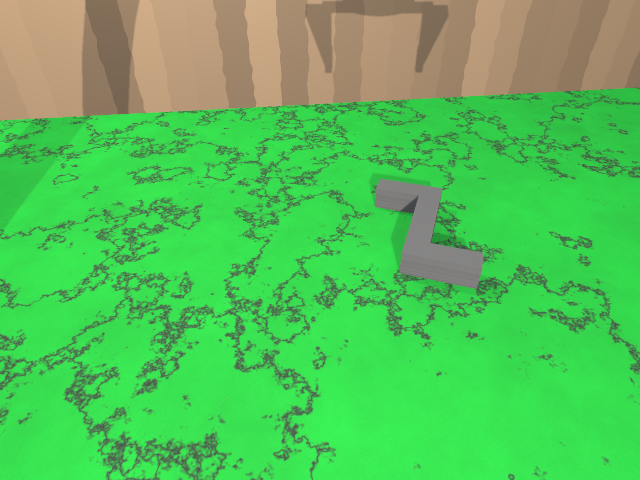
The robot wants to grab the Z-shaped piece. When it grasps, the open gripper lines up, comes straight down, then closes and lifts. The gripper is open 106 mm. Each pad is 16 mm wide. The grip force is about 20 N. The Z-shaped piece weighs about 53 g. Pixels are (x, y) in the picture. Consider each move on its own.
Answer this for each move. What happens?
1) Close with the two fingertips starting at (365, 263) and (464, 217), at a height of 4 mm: It's held firmly, and lifts cleanly.
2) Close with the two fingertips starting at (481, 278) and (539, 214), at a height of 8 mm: A finger hits the Z-shaped piece on the way in.
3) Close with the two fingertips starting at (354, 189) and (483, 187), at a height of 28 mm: The fingers miss it, and close on air.
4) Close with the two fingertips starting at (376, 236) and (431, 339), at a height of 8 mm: A finger catches its edge, and pushes it aside.
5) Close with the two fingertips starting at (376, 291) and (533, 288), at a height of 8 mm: It slips out as the fingers close.
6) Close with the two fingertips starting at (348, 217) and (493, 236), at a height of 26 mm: The fingers miss it, and close on air.
